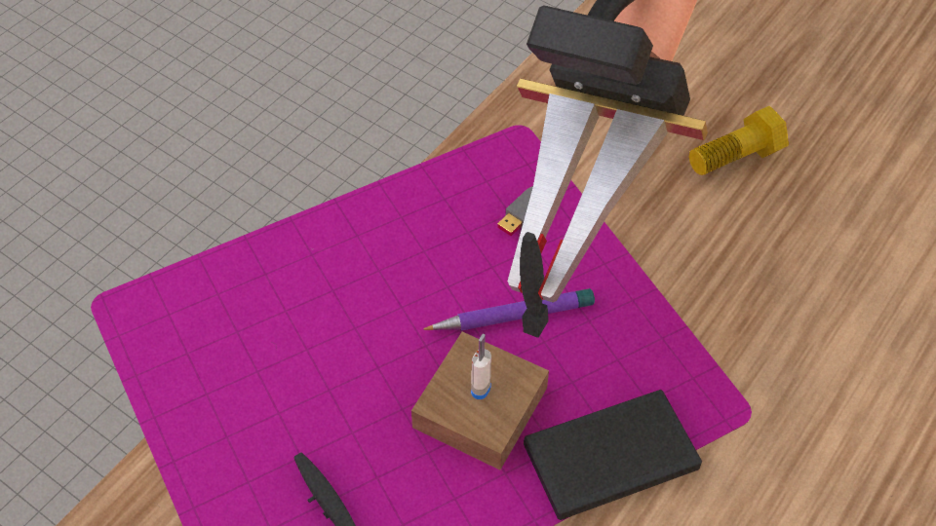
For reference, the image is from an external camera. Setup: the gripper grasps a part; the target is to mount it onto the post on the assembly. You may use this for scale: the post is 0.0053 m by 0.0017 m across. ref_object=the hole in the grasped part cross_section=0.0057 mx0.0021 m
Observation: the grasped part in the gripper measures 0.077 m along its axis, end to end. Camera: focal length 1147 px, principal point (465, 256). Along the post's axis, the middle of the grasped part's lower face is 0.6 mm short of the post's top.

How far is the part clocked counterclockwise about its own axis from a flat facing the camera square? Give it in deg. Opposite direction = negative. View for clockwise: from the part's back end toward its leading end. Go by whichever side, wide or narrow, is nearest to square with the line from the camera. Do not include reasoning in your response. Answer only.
-30

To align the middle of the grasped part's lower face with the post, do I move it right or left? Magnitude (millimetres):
29.5 mm left

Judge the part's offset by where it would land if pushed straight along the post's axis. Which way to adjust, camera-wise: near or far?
Near.

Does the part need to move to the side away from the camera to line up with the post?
No
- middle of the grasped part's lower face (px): (535, 326)
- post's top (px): (481, 337)
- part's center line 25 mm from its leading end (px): (533, 299)
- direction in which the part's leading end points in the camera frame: [0.09, 0.63, 0.77]
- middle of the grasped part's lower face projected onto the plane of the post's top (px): (535, 327)
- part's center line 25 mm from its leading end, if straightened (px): (538, 300)
